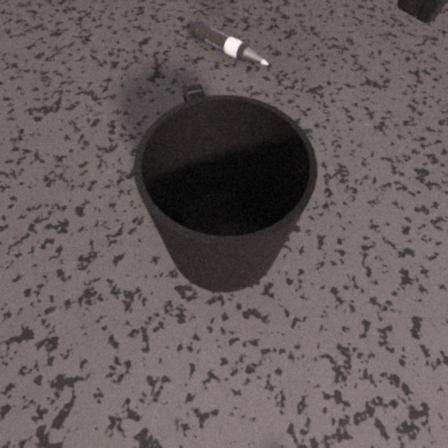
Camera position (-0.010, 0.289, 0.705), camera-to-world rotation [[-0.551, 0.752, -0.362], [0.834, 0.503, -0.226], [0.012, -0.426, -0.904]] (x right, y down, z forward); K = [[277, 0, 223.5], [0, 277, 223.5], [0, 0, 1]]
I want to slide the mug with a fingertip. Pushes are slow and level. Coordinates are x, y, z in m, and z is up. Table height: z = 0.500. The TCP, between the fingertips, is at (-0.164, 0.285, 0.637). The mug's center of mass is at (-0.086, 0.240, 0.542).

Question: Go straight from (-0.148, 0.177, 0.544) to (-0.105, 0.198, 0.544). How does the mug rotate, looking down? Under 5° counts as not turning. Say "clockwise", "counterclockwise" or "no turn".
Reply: counterclockwise
